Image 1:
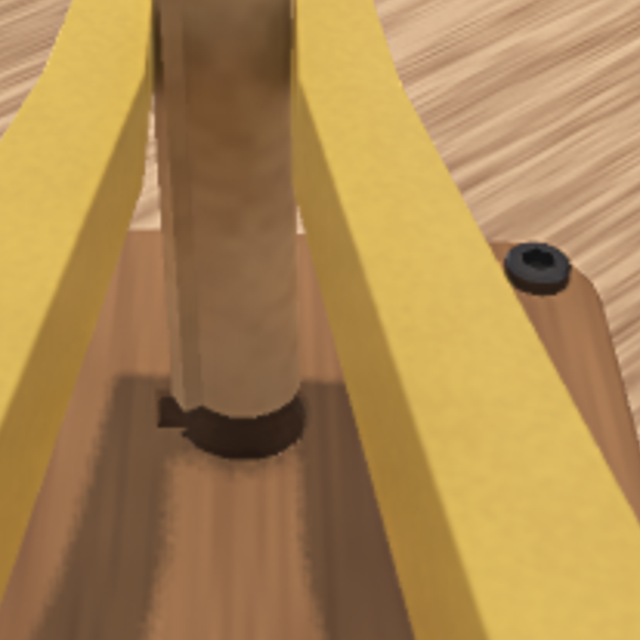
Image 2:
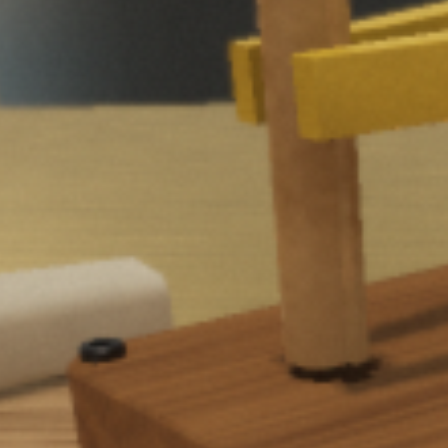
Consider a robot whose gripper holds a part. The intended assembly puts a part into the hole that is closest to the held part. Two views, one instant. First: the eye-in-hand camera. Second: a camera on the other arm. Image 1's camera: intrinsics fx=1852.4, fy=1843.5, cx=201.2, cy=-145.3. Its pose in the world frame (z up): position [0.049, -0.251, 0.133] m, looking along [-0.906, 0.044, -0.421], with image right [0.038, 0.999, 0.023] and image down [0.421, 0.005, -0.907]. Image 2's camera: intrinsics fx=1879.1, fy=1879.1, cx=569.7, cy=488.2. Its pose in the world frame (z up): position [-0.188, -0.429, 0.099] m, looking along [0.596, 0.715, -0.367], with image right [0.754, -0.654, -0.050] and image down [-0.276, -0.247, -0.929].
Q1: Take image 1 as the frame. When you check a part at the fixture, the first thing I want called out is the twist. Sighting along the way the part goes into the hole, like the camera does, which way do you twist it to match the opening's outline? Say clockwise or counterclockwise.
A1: clockwise
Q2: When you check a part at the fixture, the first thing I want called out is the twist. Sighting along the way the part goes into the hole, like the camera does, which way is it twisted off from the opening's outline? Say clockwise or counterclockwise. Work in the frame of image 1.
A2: counterclockwise
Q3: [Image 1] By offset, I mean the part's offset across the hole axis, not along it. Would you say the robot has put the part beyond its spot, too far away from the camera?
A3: Yes
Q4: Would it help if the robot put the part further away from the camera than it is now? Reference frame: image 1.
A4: No
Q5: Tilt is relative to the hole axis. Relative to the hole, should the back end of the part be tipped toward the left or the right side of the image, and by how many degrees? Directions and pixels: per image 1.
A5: Toward the right side, 4 degrees
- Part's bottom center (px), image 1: (245, 380)
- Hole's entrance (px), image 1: (241, 410)
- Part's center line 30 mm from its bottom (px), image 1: (231, 63)
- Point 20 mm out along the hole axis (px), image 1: (249, 206)
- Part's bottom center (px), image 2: (322, 356)
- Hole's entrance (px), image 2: (335, 367)
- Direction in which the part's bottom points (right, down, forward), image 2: [0.01, 0.91, 0.42]
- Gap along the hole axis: 1.8 mm
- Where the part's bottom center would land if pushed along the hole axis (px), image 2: (323, 370)
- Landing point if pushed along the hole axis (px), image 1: (244, 397)
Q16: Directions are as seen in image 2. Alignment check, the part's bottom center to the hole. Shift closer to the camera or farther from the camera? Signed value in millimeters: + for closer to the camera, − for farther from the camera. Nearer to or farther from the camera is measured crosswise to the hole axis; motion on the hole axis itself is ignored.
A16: -0.5
